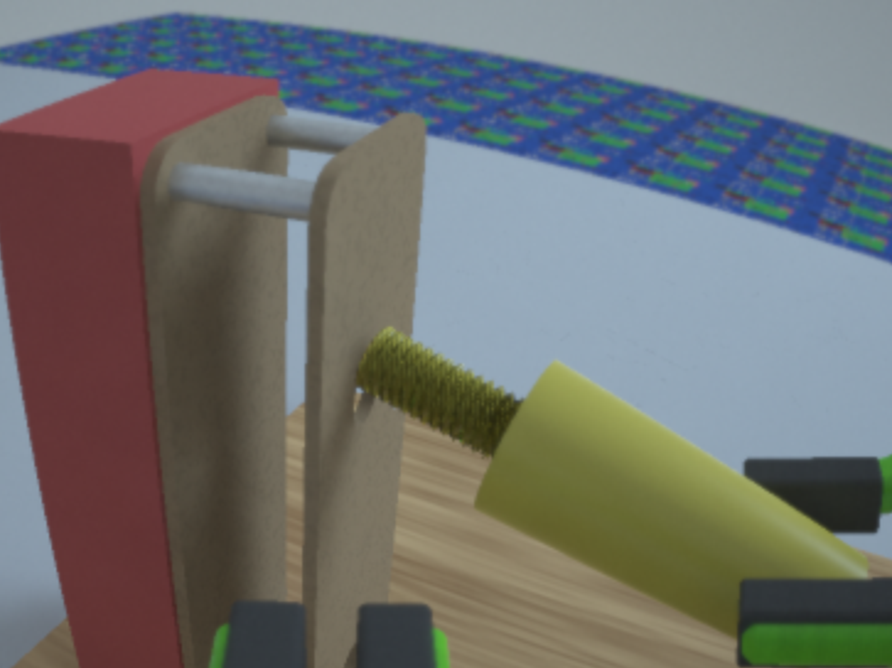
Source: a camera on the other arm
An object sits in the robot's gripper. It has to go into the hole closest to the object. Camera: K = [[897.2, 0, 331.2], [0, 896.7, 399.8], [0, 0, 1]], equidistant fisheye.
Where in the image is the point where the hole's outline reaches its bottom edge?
x=358, y=426
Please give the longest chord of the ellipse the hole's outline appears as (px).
73
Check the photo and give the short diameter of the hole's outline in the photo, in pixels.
20
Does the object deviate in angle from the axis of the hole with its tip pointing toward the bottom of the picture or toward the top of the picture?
Up
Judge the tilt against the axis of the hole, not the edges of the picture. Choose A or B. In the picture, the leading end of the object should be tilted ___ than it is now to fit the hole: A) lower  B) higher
A
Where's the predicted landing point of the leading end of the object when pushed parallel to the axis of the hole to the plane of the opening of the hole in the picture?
x=364, y=354
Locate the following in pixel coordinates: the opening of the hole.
x=367, y=390
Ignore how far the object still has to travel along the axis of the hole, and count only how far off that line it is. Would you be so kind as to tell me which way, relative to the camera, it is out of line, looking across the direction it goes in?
Toward the camera
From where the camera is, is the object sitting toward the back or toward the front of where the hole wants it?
front
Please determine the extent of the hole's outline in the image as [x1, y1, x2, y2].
[353, 355, 379, 426]
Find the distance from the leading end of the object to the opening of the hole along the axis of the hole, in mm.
1
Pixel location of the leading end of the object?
x=373, y=356
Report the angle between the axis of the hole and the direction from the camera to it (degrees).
74
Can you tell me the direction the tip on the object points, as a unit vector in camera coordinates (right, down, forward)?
[-0.82, -0.47, 0.32]
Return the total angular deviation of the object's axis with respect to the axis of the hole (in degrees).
15
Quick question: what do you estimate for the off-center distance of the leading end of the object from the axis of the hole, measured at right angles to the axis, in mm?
7
